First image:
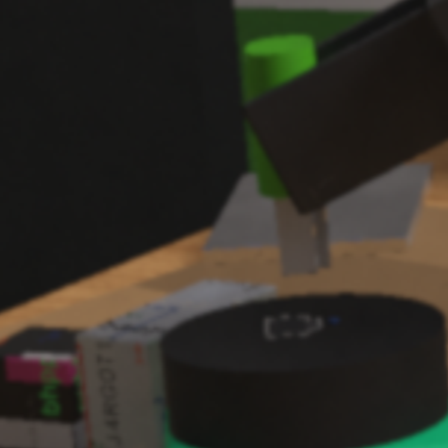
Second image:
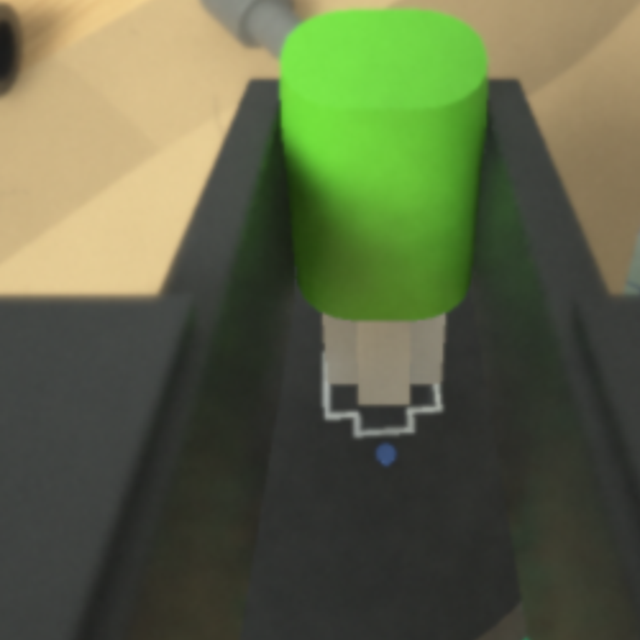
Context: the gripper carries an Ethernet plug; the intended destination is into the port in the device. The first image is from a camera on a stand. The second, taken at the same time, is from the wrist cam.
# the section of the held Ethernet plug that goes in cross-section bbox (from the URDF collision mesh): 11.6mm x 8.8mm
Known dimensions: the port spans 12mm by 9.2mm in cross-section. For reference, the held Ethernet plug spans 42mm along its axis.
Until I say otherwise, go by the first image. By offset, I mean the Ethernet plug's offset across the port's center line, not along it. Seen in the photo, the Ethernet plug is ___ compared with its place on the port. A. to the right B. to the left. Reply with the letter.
A

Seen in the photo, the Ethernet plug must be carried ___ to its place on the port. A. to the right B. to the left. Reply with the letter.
B
